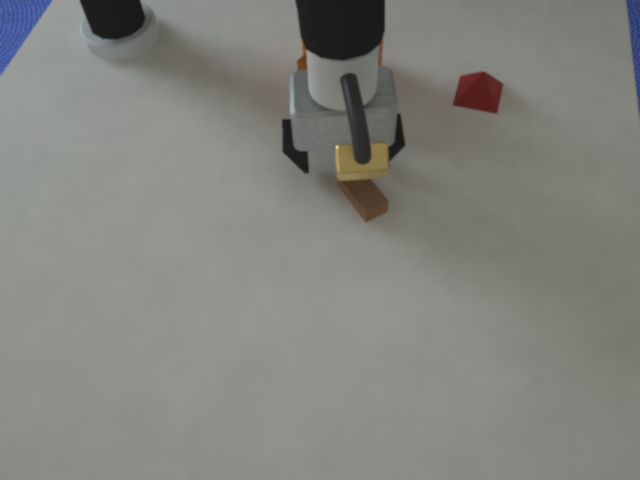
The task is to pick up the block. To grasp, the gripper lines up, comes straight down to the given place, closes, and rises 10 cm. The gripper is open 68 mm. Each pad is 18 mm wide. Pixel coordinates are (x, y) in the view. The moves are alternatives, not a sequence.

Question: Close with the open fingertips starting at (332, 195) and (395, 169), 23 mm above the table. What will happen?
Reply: The fingers miss it, and close on air.

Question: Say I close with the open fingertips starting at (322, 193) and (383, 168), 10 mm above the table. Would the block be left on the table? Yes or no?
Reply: No

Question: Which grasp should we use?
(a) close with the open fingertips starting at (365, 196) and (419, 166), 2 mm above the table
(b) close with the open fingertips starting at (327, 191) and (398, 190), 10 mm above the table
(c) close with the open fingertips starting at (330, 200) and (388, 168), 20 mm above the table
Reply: (b)

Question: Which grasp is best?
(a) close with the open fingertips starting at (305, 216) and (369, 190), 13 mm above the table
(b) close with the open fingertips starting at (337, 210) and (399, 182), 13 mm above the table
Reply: (b)

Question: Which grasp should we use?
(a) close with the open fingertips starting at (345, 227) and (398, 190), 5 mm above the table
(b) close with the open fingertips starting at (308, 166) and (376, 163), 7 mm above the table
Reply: (a)

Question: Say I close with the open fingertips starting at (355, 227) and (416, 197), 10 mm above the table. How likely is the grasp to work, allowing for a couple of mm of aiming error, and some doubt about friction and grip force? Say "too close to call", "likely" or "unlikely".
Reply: likely
